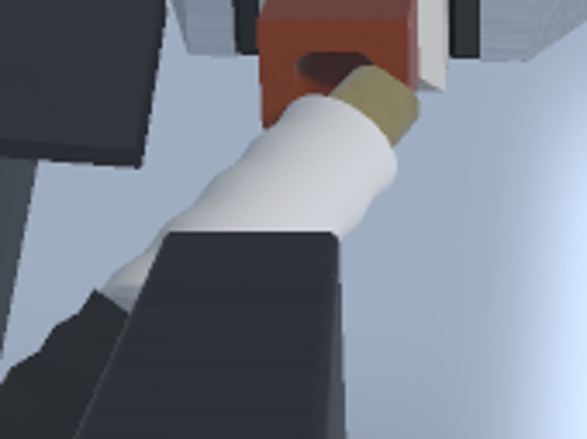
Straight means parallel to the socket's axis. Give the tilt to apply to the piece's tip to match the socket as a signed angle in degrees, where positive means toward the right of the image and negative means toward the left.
-15.3°

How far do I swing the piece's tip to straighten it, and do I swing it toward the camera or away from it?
5.3°, away from the camera

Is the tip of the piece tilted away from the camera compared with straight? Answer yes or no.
no

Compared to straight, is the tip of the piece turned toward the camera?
Yes

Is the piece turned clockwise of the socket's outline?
Yes.

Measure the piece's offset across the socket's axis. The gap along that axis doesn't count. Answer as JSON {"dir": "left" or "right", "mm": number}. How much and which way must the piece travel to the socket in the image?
{"dir": "left", "mm": 3}

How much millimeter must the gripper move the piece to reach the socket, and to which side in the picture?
3 mm to the left

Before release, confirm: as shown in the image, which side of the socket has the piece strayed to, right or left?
Right
